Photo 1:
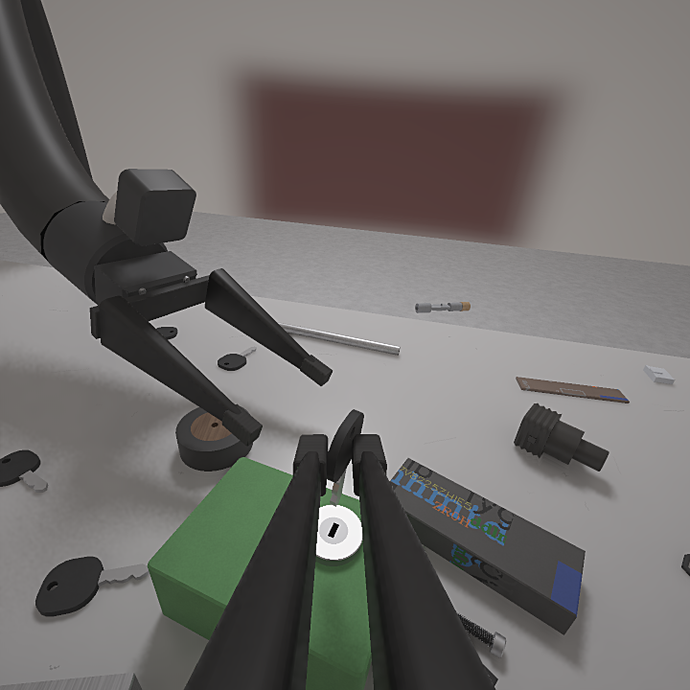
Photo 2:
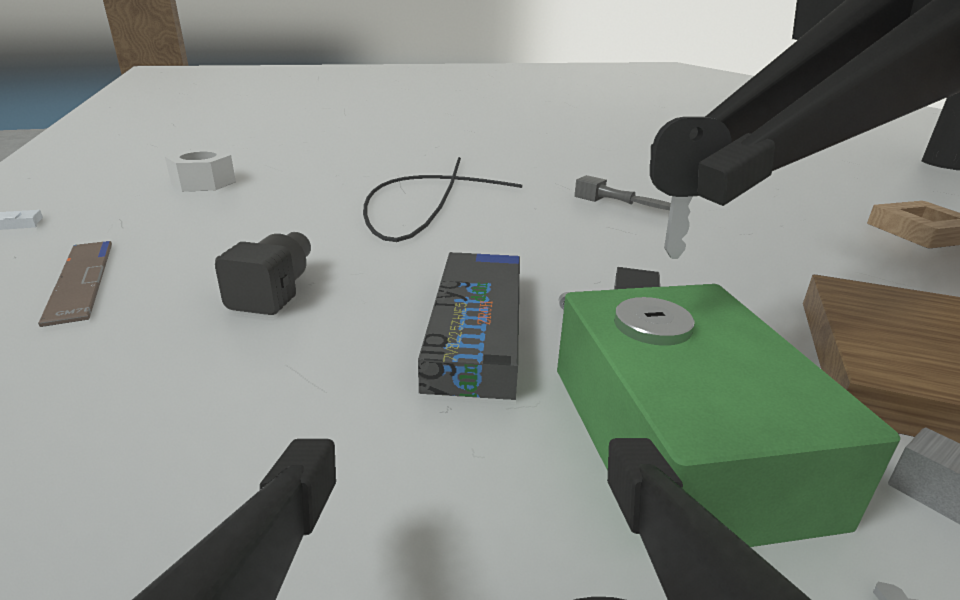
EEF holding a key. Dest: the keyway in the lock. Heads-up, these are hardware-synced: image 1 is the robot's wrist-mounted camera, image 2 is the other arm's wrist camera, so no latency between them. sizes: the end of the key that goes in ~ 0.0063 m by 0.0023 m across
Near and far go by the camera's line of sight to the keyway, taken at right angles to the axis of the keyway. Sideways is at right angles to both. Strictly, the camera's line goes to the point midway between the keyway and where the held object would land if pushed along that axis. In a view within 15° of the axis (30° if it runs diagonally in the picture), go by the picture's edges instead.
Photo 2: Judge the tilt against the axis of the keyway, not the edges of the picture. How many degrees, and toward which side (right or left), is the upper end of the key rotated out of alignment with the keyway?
2° to the left
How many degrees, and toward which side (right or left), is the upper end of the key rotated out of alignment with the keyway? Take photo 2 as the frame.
2° to the left
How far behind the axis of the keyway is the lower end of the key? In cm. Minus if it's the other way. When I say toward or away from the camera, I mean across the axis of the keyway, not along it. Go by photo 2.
0.2
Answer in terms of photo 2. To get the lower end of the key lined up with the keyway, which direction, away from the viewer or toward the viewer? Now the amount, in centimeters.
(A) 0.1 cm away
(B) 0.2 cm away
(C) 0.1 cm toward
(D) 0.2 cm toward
D
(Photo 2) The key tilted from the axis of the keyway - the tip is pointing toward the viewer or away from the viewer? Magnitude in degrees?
3 deg toward
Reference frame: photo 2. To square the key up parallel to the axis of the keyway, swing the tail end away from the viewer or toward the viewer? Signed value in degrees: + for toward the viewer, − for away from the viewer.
3
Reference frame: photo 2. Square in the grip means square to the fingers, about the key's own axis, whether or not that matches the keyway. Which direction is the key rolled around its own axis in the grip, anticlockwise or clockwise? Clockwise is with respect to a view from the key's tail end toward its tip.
Clockwise
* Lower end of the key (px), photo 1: [334, 504]
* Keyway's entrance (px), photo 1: [333, 530]
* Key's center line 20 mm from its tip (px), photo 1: [341, 467]
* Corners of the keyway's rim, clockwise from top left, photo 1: [333, 522], [339, 524], [333, 538], [327, 535]
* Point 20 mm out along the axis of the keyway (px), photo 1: [336, 497]
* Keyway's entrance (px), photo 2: [654, 314]
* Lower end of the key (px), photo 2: [673, 257]
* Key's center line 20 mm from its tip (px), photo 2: [683, 195]
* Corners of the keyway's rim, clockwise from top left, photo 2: [643, 313], [662, 311], [665, 315], [647, 317]
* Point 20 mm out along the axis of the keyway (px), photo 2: [665, 258]
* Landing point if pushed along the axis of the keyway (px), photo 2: [662, 313]
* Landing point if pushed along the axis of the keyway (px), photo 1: [332, 536]
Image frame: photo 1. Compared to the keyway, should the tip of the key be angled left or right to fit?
Right.
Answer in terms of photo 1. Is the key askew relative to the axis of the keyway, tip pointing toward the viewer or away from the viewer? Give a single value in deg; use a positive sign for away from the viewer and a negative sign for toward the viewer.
1
